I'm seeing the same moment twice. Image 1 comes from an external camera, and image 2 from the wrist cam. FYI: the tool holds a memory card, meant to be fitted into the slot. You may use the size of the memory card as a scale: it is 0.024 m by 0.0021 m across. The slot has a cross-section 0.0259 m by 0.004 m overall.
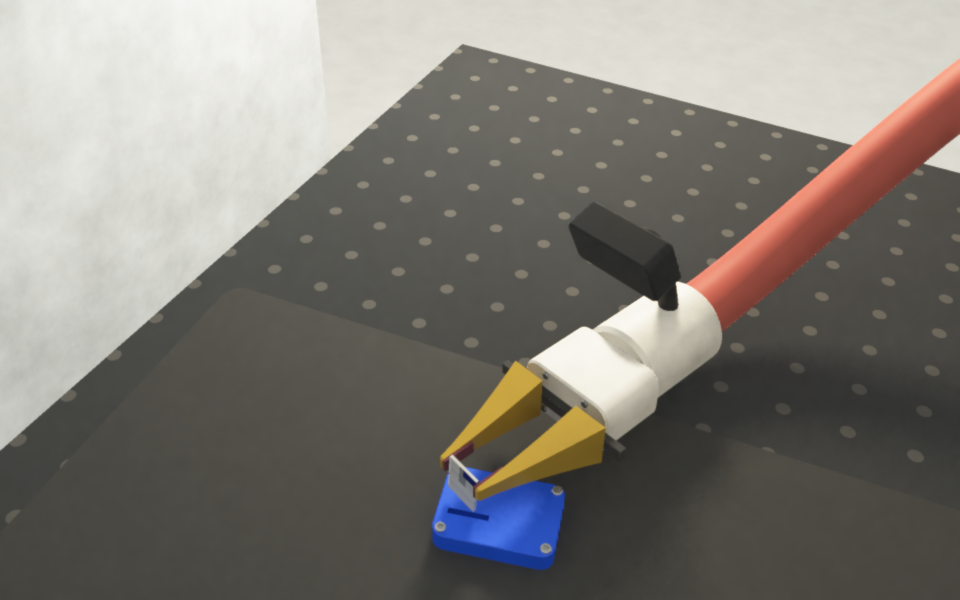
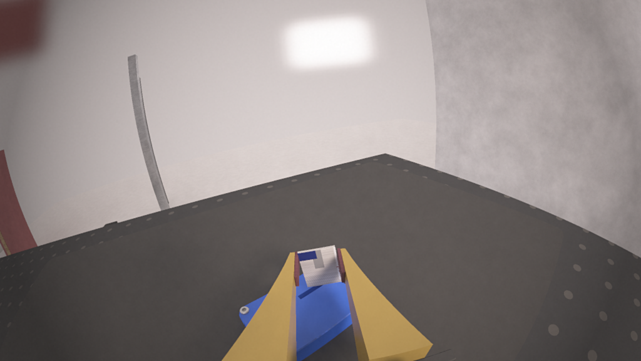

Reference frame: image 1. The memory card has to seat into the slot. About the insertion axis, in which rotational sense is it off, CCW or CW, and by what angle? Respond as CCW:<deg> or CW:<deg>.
CW:36

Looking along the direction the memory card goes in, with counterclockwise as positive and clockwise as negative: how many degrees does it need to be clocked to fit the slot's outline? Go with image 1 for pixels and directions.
36°

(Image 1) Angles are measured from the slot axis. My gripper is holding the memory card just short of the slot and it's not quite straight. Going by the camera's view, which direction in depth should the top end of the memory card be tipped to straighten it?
Away from the camera

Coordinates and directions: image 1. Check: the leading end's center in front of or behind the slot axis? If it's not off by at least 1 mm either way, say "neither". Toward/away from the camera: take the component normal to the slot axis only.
behind

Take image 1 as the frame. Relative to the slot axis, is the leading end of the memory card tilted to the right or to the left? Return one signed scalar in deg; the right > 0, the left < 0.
-2

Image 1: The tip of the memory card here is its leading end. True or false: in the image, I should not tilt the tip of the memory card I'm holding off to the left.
True
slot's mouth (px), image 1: [468, 514]
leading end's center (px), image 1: [461, 498]
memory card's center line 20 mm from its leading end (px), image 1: [463, 479]
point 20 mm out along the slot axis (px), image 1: [468, 494]
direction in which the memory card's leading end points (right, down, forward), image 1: [-0.06, 0.70, 0.71]
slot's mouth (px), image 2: [313, 288]
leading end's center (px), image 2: [324, 283]
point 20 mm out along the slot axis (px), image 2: [309, 269]
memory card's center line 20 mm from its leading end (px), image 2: [319, 263]
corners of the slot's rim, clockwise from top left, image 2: [297, 296], [325, 278], [328, 281], [300, 299]
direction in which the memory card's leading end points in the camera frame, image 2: [0.18, 0.92, 0.35]
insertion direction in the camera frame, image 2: [0.11, 0.93, 0.36]
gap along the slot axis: 6 mm
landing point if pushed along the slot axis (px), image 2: [325, 289]
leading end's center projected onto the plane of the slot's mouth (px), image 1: [461, 503]

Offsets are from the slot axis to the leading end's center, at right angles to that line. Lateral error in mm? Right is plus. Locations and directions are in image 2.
8 mm
